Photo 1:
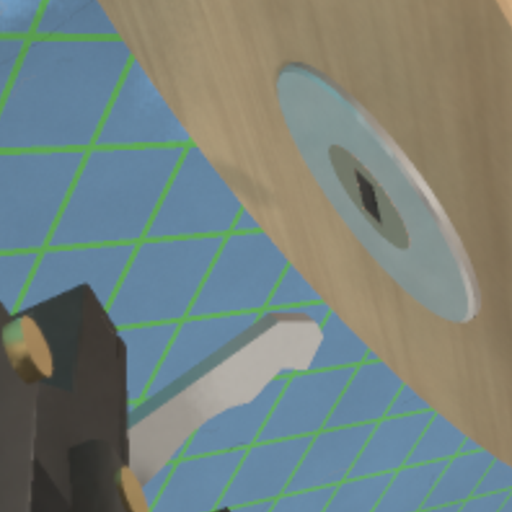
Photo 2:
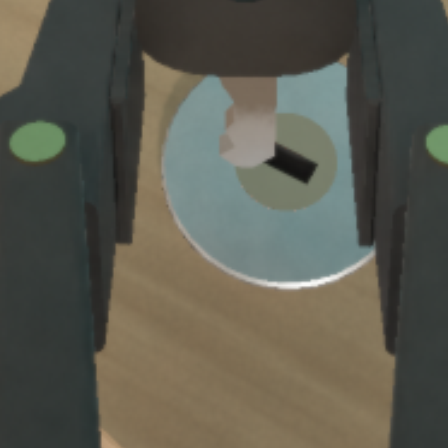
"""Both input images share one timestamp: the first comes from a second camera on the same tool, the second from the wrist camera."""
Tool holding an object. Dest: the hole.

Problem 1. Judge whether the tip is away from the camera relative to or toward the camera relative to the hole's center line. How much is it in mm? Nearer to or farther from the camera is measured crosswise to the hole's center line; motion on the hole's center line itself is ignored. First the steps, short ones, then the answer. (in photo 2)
Photo 2: tip at (245, 157), hole at (285, 160)
Photo 1: tip at (314, 324), hole at (368, 196)
Let g be the gap along the axis, d the offset away from photo 2's camera, and s the offset to the right in photo 2
s ≈ -4.8 mm
In photo 2 it looks 0.1 mm out along the axis: 0.41 g + 0.91 d + 0.03 s = 0.1
In photo 1 it looks 11.4 mm out along the axis: 0.97 g + 0.21 d - 0.14 s = 11.4
Solving: g = 12.2 mm, d = -5.2 mm
=> 5.2 mm toward
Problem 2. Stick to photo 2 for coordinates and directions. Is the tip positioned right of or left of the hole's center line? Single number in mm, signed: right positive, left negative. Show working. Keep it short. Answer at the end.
Tip at (245, 157), hole at (285, 160)
Gap along the axis ≈ 12.2 mm
Pushed straight in, it lands at (245, 200)
Its miss has a component of 39.7 px left
Scale that way ≈ 8.27 px/mm
Offset = 39.7 / 8.27 = 4.8 mm
=> -4.8
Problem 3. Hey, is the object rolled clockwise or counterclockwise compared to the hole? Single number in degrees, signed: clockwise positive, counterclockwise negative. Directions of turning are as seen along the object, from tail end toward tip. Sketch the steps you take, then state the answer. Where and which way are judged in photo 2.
Across its tip, its midline runs from (236, 157) to (253, 157)
Matched to the hole, that would run from (237, 153) to (252, 161)
So it's rolled about 28° counterclockwise
=> -28
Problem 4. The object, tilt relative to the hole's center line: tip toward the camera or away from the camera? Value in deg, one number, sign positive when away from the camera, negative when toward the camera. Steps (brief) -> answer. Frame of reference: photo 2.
Tip at (245, 157)
30 mm back along its center line: (245, 27)
If it were straight, that would be at (245, 27)
The difference has a component of 0.0 px away from the camera
At about 9.07 px/mm, that's 0.0 / 9.07 = 0.0 mm
Its tail end leans asin(0.0 / 30) = 0° that way
=> 0
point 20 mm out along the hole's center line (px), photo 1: (204, 313)
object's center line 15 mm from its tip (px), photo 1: (187, 415)
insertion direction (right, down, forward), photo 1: [0.82, -0.56, 0.13]
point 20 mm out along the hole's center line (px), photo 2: (289, 84)
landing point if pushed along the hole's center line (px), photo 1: (414, 252)
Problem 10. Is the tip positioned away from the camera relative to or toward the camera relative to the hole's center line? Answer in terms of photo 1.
toward
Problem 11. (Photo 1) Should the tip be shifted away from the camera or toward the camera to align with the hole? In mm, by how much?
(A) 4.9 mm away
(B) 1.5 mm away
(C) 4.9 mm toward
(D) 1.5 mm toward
B
